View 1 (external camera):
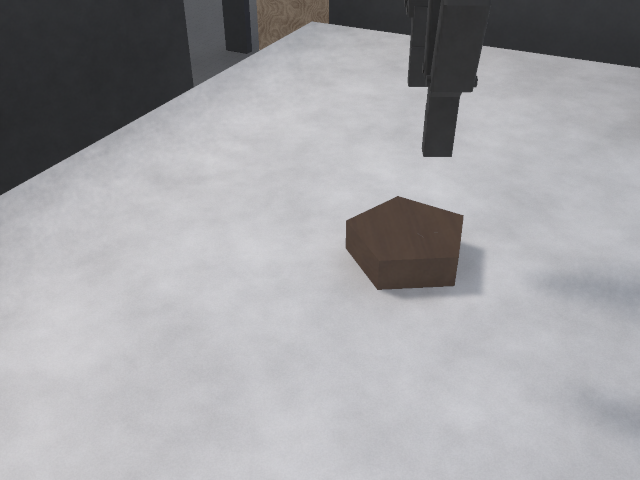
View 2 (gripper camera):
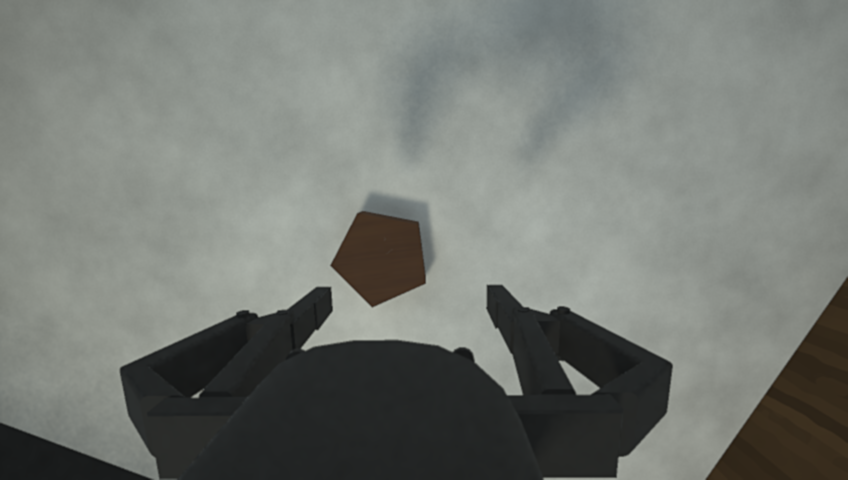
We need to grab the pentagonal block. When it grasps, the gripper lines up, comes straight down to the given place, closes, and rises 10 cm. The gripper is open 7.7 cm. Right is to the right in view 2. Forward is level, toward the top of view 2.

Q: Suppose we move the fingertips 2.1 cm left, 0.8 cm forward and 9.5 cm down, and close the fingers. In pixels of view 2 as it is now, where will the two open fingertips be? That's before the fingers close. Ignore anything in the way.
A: (341, 246) and (438, 245)

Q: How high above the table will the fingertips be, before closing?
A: 1.3 cm

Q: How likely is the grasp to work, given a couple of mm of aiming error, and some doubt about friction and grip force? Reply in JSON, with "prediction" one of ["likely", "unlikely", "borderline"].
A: {"prediction": "unlikely"}

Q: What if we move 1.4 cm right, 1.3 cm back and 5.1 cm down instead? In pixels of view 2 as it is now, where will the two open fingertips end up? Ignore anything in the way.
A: (376, 289) and (492, 288)

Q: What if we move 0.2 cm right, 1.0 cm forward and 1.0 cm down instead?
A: (340, 274) and (487, 272)
